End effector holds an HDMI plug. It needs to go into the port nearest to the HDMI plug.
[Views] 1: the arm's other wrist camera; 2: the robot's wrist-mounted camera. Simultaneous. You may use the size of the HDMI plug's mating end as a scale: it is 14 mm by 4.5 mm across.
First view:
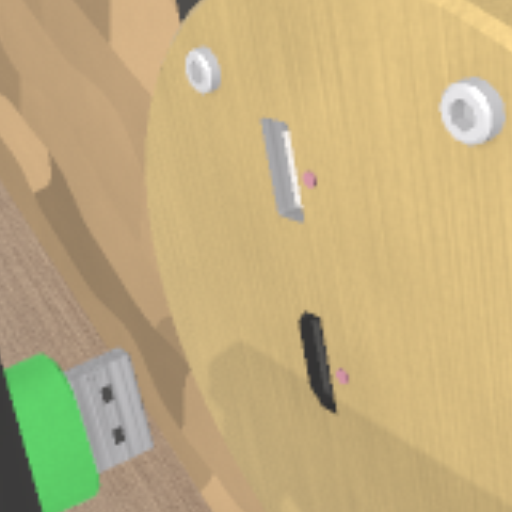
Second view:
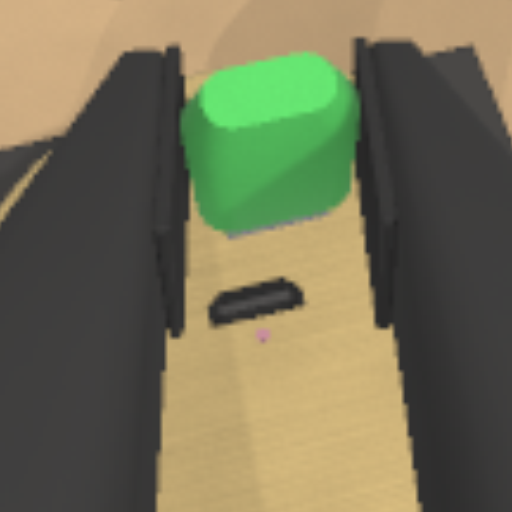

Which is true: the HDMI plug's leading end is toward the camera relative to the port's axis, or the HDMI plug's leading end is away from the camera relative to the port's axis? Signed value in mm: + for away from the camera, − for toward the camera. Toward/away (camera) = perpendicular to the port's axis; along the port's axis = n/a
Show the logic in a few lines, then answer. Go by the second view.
The second view: tip at (274, 213), port at (254, 300)
The first view: tip at (134, 394), port at (316, 361)
Let g be the gap along the axis, d the offset away from the second view's camera, and s the offset to the right in the second view
s ≈ 3.7 mm
In the second view it looks 11.1 mm out along the axis: 0.29 g + 0.96 d - 0.04 s = 11.1
In the first view it looks 21.3 mm out along the axis: 0.89 g + 0.33 d - 0.32 s = 21.3
Solving: g = 23.6 mm, d = 4.6 mm
Final answer: 4.6
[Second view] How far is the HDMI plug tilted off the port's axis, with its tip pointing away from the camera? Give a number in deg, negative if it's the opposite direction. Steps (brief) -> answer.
If it were straight, the HDMI plug would be seen about 21° from end-on
It's seen about 21° from end-on
Its tail end leans 21 - 21 = 0°
Final answer: 0
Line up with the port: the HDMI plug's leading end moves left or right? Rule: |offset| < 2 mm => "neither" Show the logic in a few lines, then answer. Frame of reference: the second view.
Tip at (274, 213), port at (254, 300)
Gap along the axis ≈ 23.6 mm
Pushed straight in, it lands at (276, 269)
Its miss has a component of 24.0 px right
Scale that way ≈ 6.55 px/mm
Offset = 24.0 / 6.55 = 3.7 mm
Final answer: left
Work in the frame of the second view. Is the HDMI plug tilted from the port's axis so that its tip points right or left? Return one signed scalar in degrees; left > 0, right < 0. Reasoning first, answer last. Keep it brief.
Tip at (274, 213)
30 mm back along its center line: (270, 115)
If it were straight, that would be at (270, 115)
The difference has a component of 0.3 px left
At about 8.91 px/mm, that's 0.3 / 8.91 = 0.0 mm
Its tail end leans asin(0.0 / 30) = 0° that way
Final answer: 0
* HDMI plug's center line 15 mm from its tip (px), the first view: (29, 443)
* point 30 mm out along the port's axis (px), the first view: (112, 456)
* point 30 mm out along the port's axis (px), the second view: (247, 231)
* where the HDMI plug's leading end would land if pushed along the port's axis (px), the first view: (291, 321)
